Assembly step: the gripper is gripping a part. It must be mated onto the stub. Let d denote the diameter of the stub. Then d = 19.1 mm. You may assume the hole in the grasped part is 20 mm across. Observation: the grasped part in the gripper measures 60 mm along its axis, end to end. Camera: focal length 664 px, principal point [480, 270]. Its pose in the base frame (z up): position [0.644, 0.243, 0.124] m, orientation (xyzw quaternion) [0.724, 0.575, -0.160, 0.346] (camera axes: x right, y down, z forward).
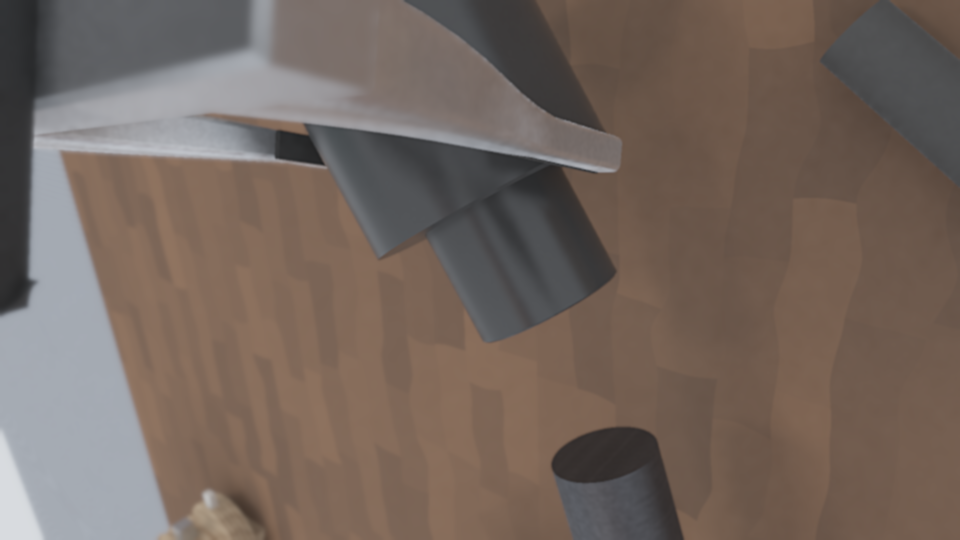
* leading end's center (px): [549, 306]
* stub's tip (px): [603, 452]
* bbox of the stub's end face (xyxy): [551, 426, 658, 483]
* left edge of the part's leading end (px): [483, 341]
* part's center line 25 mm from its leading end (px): [477, 173]
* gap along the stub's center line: 28.4 mm
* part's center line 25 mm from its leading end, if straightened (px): [507, 160]
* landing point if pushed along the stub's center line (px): [593, 458]

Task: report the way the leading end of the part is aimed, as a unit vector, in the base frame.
[0.97, 0.23, -0.05]

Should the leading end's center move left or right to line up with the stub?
right

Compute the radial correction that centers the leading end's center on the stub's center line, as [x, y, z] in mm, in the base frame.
[0.0, 0.8, -2.2]

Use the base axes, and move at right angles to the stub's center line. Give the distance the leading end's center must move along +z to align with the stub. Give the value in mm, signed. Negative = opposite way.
-2.2

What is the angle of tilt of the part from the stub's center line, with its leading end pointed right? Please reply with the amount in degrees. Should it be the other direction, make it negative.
12

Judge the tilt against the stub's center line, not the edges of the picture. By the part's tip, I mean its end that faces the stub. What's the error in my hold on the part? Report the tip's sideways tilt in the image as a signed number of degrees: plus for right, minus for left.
12°

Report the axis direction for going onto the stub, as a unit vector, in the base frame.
[1.00, 0.00, 0.00]

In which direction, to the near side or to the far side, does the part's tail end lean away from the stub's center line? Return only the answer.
far side

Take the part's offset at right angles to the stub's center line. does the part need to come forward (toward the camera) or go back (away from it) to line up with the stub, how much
back, 1.2 mm

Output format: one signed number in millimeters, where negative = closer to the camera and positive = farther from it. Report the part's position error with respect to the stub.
-1.2
